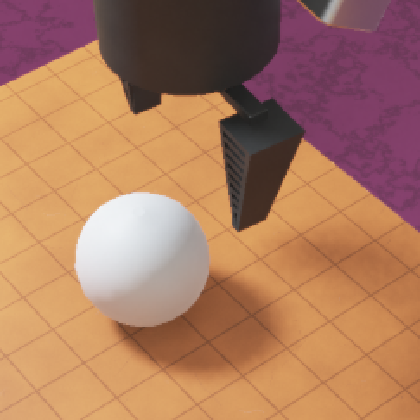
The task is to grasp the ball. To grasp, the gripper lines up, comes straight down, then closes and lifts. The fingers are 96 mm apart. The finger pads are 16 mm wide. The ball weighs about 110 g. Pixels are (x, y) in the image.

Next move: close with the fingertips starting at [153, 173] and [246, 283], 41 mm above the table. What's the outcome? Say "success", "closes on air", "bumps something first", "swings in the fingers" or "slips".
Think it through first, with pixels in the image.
Way in: clear.
The fingers overlap it by 17 mm from their tips.
They meet a corner or a slope.
That's too steep for friction to hold.
Answer: slips
